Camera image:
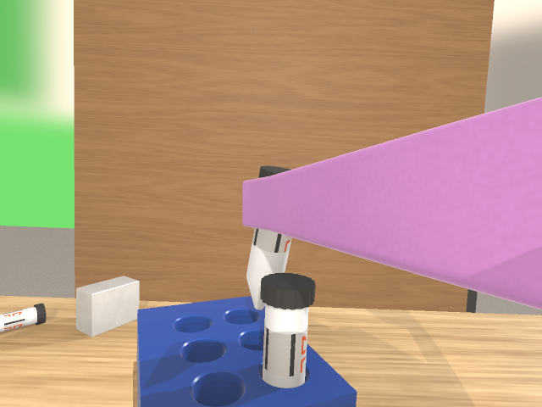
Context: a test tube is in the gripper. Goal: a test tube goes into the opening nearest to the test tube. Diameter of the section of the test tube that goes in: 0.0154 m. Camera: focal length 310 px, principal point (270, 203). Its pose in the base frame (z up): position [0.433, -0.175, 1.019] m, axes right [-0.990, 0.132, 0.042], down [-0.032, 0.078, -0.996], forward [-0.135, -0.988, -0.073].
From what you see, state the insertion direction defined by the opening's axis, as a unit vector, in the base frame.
[0.00, 0.00, -1.00]

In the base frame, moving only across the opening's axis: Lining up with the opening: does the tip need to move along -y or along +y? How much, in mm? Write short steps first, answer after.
Move right ≈ 0.7 mm, along [-0.99, 0.11, 0.00]
Move to the far side ≈ -0.2 mm, along [-0.11, -0.99, 0.00]
y: 0.7 × 0.11 + -0.2 × -0.99 = 0.3 mm
So: 0.3 mm +y

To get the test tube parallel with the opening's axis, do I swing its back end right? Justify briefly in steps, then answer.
Tip at (258, 307)
50 mm back along its center line: (280, 195)
If it were straight, that would be at (263, 191)
The difference has a component of 16.6 px right
At about 2.47 px/mm, that's 16.6 / 2.47 = 6.7 mm
Its back end leans asin(6.7 / 50) = 8° that way, so its tip points left
So: no

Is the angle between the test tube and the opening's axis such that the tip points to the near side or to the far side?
far side

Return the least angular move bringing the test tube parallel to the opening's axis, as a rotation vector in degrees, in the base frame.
[11, 7, 0]

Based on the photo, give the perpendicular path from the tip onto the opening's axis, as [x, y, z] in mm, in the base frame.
[-0.7, 0.3, 0.0]
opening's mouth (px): (259, 339)
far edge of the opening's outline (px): (259, 329)
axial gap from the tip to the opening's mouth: 14.0 mm
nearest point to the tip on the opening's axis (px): (260, 307)
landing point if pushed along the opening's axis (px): (257, 338)
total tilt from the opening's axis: 13°
